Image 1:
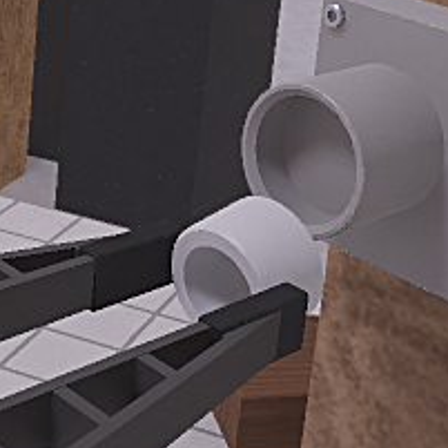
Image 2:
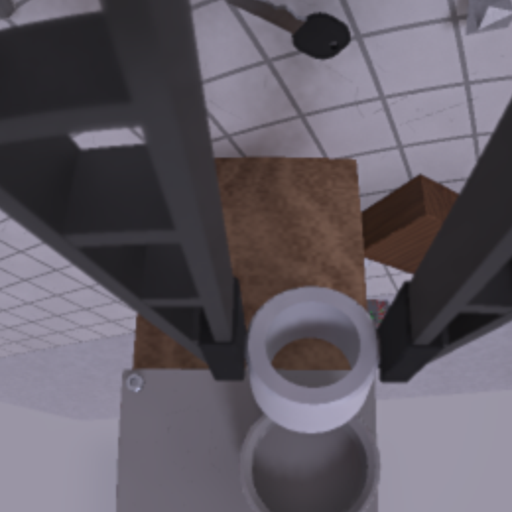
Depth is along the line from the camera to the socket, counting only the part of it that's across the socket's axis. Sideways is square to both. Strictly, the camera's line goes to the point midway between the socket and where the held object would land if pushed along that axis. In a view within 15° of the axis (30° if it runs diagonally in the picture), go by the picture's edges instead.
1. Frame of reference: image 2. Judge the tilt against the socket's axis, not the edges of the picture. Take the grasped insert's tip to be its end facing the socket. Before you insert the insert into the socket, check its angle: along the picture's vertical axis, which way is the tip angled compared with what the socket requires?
Down
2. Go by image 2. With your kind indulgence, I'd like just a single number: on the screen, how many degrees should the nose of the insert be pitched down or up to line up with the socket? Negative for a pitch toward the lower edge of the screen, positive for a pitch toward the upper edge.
+8.4°
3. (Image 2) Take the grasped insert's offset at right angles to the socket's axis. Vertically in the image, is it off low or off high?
High
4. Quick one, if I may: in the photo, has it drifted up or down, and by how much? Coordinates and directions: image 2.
Up, 25.5 mm
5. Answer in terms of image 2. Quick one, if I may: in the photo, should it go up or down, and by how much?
Down, 25.5 mm
